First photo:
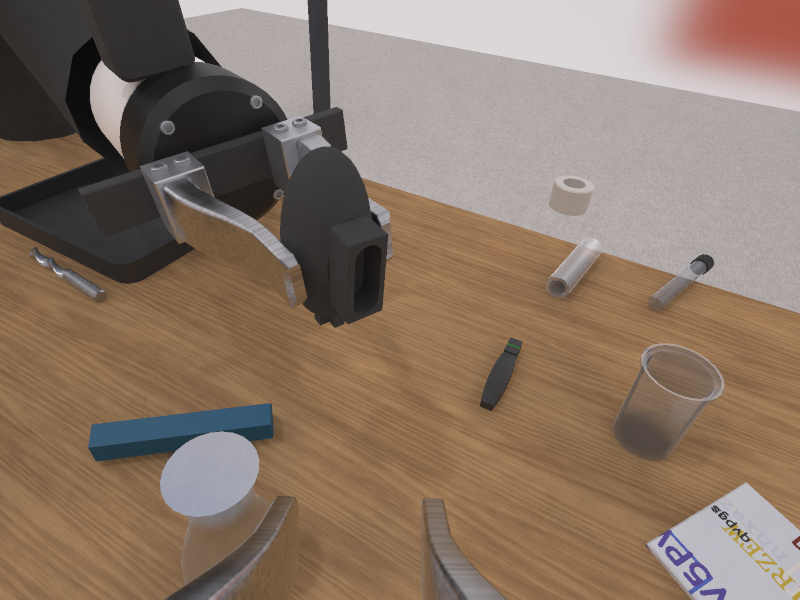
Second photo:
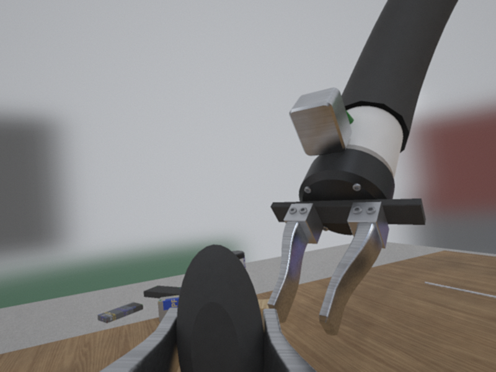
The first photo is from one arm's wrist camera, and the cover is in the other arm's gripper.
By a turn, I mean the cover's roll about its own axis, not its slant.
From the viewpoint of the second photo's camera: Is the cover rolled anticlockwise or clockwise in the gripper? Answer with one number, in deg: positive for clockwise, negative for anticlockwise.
-6.1

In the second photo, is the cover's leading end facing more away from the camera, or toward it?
Away

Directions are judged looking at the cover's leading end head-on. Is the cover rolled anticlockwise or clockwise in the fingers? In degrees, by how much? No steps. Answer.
Clockwise, 6.1 degrees

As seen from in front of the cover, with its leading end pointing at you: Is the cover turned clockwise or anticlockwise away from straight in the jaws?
Clockwise
